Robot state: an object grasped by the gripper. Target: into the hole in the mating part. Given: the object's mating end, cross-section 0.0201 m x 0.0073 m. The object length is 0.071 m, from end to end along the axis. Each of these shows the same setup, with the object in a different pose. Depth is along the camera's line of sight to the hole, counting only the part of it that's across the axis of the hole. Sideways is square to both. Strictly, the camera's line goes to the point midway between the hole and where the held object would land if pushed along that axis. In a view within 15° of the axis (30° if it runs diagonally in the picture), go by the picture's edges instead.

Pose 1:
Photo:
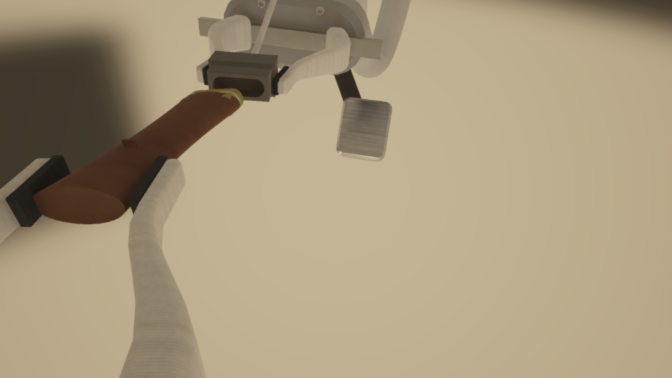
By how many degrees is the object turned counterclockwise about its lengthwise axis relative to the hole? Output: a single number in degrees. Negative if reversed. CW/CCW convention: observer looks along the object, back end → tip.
10.4
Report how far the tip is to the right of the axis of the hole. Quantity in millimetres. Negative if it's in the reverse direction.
-4
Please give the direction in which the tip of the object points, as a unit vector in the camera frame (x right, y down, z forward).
[0.15, -0.51, 0.85]

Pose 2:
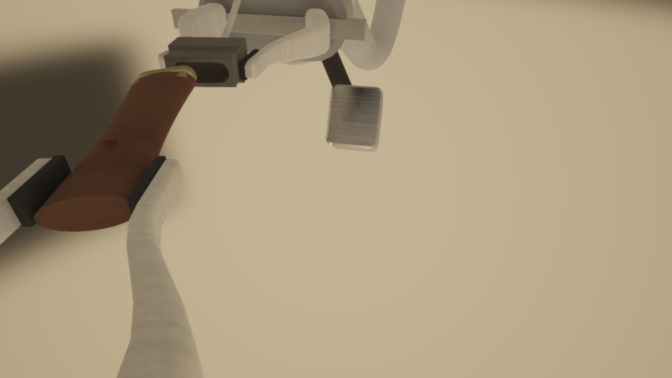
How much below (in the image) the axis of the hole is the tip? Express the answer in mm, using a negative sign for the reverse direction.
-1
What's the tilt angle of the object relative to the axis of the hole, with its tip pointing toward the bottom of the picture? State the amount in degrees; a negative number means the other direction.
-3.7
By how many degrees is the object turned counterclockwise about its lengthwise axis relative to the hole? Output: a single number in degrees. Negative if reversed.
8.4
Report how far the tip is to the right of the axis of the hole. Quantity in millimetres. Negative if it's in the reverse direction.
-9
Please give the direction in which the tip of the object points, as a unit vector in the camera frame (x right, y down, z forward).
[-0.09, -0.62, 0.78]

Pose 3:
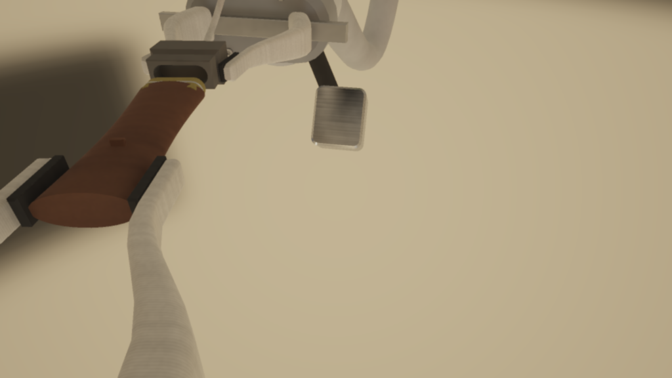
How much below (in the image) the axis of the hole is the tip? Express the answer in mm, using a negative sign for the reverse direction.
0
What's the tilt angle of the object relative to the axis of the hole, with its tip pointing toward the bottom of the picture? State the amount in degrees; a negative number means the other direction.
-0.1
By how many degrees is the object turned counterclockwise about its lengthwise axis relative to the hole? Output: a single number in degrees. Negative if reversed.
0.0
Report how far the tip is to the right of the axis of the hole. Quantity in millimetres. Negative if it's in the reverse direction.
3
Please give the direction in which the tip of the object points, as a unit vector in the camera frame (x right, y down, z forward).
[-0.06, -0.57, 0.82]

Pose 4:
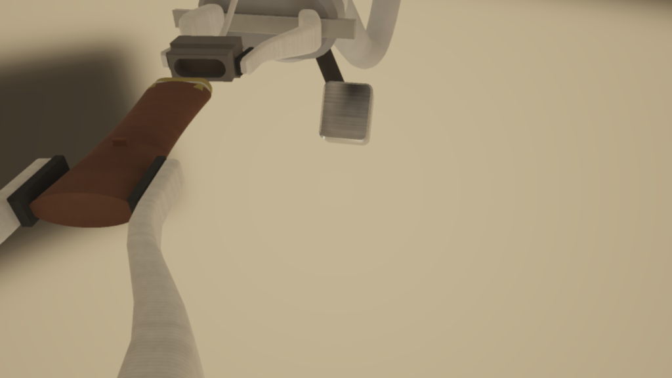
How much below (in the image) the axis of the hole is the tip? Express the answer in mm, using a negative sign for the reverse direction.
0
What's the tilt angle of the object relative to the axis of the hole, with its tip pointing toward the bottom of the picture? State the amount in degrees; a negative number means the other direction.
0.0
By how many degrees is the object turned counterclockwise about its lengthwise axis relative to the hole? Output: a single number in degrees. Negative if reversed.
0.0
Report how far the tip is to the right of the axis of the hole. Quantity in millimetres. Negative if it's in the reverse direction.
0
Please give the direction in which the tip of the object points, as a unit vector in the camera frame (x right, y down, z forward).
[-0.02, -0.57, 0.82]

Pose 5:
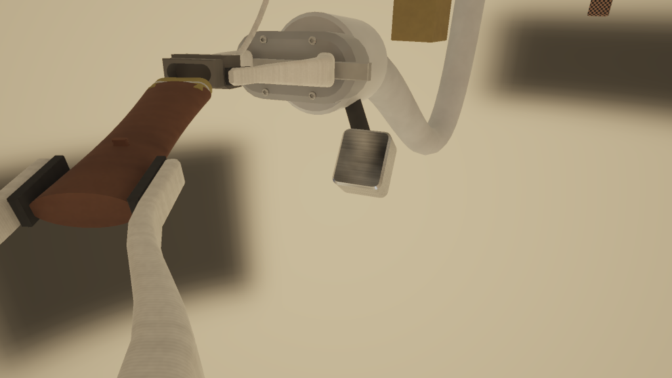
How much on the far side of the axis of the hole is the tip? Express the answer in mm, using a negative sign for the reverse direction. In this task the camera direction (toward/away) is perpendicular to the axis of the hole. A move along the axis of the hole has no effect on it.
-13
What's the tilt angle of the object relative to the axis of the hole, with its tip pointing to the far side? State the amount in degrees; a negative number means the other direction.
11.0
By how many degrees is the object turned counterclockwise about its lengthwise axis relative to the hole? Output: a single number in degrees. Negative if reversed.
-1.2
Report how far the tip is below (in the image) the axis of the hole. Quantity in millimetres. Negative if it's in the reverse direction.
5
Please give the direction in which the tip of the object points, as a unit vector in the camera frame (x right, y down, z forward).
[-0.02, -0.57, 0.82]

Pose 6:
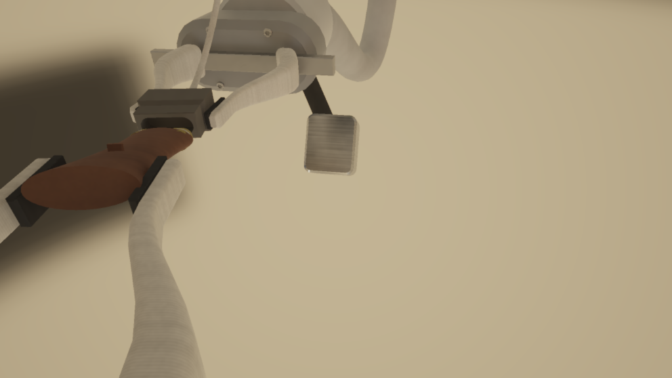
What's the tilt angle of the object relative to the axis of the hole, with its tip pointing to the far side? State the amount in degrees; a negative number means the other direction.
20.3
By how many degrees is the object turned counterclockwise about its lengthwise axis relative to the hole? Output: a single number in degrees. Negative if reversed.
-1.8
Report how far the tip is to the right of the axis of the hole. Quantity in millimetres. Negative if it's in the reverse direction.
2
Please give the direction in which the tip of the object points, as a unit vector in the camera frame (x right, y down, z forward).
[-0.18, -0.26, 0.95]

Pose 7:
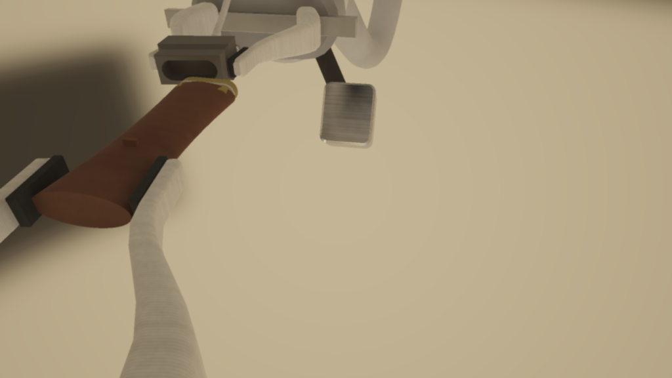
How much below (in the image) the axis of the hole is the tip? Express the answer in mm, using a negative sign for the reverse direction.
3
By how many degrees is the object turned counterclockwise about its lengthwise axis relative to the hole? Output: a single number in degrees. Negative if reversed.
-2.0
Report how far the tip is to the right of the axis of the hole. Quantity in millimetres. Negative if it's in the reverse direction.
10
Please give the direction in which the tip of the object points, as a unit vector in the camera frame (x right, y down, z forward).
[0.12, -0.57, 0.81]

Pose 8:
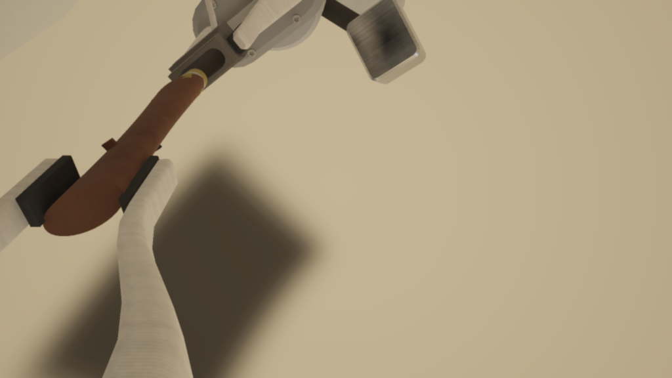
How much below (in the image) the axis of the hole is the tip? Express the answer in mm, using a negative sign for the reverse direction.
4
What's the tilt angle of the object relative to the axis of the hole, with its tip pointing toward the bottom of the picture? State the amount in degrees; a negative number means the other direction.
-2.7
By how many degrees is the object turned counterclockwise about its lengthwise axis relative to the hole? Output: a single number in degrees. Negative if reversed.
-4.4
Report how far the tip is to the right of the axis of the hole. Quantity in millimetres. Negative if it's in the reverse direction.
-5
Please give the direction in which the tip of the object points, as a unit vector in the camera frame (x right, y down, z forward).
[-0.02, -0.57, 0.82]
